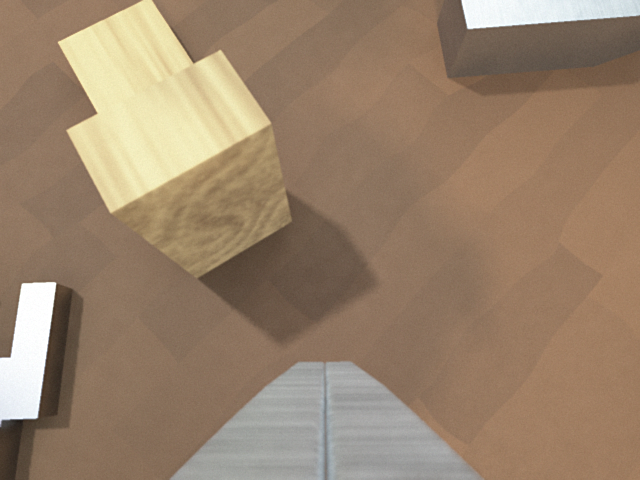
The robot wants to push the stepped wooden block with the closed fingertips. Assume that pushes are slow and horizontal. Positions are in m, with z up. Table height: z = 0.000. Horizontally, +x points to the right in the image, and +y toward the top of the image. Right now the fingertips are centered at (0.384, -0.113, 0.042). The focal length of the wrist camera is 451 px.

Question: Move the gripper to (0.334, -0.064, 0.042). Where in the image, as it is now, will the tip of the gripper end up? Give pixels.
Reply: (136, 186)

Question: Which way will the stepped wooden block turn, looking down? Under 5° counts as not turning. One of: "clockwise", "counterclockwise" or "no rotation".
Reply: clockwise

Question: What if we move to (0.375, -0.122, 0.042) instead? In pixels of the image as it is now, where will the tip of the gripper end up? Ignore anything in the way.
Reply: (287, 421)

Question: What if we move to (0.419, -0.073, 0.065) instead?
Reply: (495, 180)
